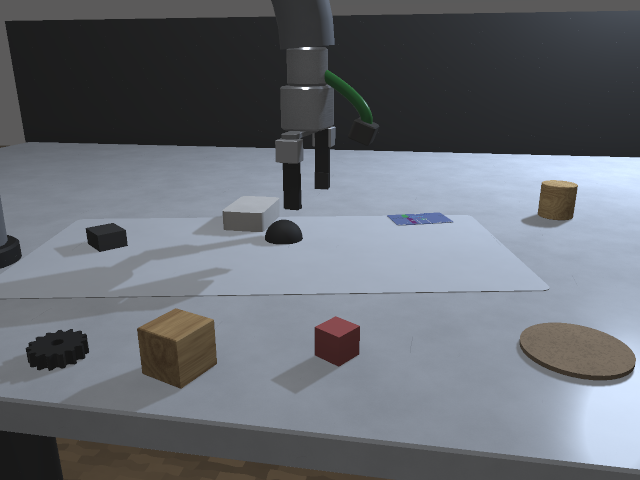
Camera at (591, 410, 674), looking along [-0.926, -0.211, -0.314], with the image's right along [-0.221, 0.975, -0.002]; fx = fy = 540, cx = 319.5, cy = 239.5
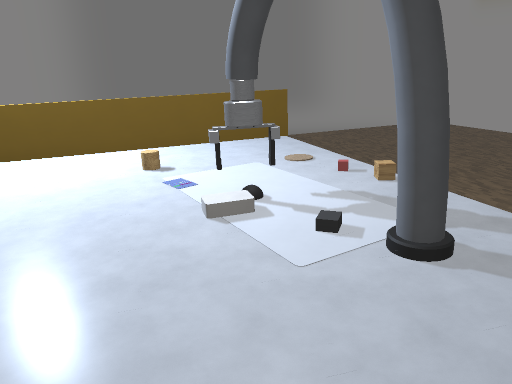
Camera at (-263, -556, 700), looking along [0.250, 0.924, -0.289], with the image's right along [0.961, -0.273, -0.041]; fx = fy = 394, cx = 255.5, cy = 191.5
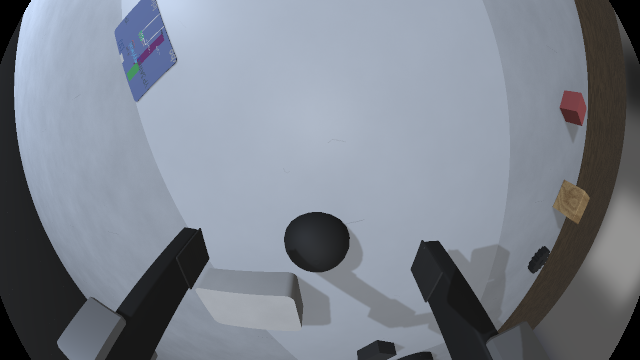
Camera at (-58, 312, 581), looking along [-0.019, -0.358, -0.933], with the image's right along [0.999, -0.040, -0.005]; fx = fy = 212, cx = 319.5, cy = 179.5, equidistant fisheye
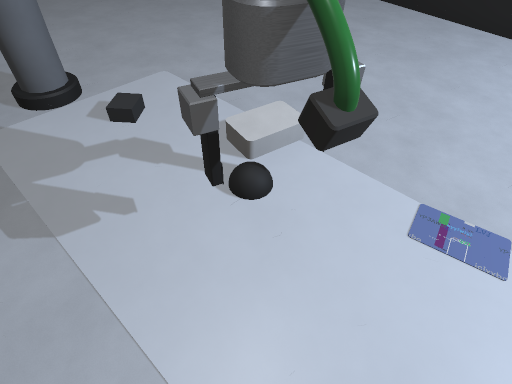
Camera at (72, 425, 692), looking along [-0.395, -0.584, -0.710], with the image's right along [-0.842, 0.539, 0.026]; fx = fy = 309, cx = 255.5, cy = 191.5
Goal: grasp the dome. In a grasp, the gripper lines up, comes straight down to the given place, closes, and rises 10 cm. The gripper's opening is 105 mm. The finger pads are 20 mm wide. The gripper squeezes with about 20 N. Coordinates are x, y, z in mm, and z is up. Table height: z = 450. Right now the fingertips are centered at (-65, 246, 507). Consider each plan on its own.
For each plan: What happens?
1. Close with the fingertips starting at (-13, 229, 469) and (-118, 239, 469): It slips out as the fingers close.
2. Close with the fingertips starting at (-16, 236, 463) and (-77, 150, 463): A finger hits the bar of soap on the way in.
